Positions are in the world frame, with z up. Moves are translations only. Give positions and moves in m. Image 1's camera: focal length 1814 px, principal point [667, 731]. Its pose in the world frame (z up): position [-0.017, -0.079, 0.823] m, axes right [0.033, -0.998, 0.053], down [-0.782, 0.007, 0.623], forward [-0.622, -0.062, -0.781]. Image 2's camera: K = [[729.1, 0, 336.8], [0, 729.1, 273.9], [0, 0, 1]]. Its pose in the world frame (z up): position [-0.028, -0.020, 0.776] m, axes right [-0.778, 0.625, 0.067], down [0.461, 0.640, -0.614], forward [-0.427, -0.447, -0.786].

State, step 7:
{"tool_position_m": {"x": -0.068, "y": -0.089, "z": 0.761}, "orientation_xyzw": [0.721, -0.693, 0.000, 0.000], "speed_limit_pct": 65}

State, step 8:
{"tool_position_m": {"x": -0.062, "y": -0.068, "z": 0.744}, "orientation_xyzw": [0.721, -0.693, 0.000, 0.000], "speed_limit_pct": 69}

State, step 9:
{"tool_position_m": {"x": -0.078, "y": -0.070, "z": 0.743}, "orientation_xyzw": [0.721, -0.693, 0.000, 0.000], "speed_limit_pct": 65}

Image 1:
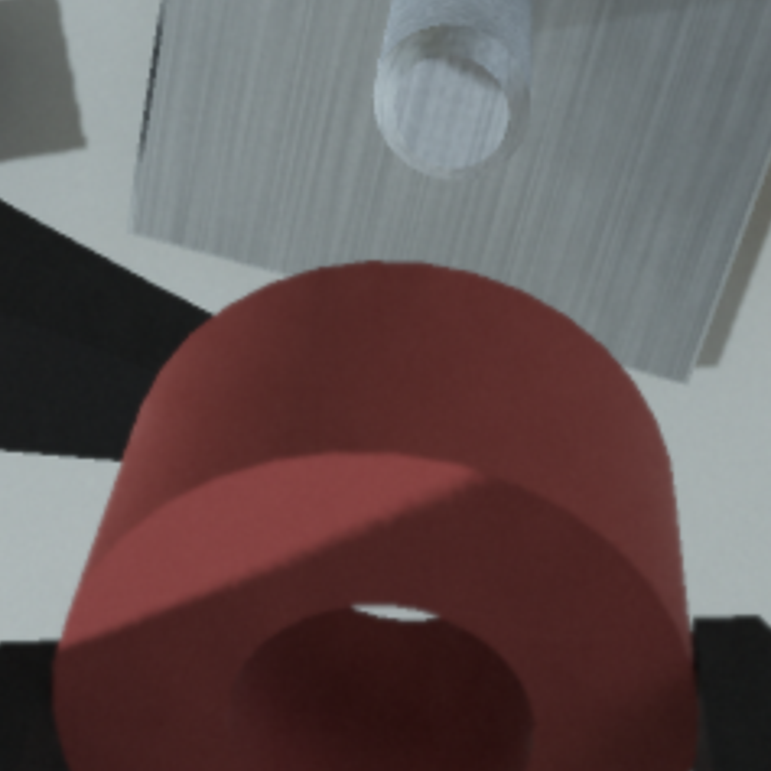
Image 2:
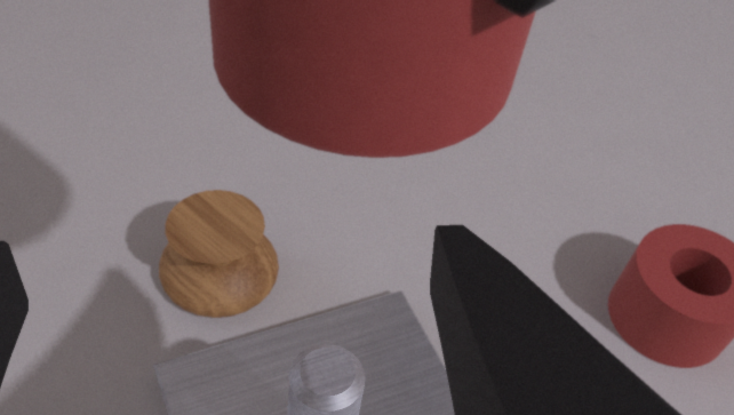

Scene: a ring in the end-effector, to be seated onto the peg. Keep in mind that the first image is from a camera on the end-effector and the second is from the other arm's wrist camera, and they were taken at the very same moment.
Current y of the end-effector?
-0.070 m

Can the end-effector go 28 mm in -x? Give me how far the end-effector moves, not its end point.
{"x": -0.028, "y": 0.000, "z": 0.000}

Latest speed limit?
65%

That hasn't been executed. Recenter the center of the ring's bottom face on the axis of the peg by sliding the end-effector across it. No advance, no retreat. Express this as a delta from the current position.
{"x": 0.000, "y": 0.000, "z": 0.000}

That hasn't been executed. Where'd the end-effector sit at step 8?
{"x": -0.062, "y": -0.068, "z": 0.744}
